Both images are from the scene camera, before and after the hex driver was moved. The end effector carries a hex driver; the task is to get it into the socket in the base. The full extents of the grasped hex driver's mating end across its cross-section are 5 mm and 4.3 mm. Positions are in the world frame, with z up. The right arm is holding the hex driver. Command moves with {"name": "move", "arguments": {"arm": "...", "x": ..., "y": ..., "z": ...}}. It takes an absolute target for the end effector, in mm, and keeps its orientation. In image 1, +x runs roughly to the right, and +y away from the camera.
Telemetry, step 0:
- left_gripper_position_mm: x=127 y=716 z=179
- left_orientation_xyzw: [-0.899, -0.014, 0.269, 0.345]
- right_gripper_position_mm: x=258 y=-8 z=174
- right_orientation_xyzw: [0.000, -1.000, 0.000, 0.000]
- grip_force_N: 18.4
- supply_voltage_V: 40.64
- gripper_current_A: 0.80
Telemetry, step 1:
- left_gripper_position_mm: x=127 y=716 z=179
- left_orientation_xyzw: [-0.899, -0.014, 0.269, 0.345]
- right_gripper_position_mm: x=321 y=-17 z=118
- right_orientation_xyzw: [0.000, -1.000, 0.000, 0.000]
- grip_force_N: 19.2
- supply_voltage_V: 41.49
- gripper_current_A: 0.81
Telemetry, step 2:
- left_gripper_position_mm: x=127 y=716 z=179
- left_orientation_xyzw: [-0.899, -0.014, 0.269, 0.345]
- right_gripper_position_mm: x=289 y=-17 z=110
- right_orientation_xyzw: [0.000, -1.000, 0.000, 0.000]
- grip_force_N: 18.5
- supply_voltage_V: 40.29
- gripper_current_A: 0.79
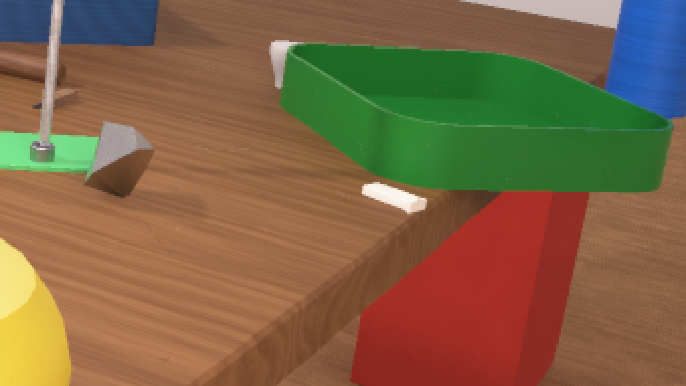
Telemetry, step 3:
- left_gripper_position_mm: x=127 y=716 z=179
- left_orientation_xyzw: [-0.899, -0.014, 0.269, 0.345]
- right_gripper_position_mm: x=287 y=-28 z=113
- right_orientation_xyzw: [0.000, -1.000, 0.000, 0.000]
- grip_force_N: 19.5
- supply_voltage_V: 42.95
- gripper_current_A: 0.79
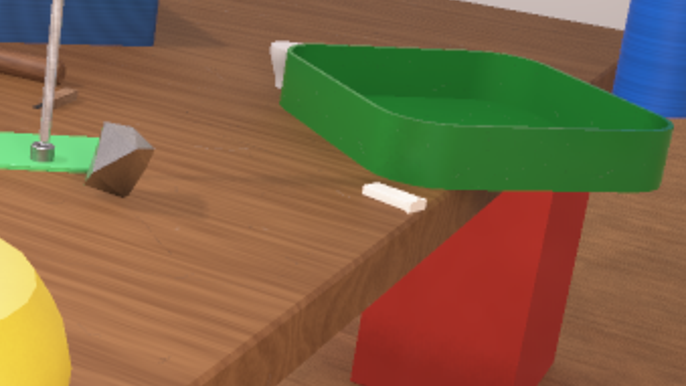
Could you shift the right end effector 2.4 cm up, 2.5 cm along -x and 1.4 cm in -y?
{"name": "move", "arguments": {"arm": "right", "x": 262, "y": -42, "z": 137}}

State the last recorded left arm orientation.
[-0.899, -0.014, 0.269, 0.345]
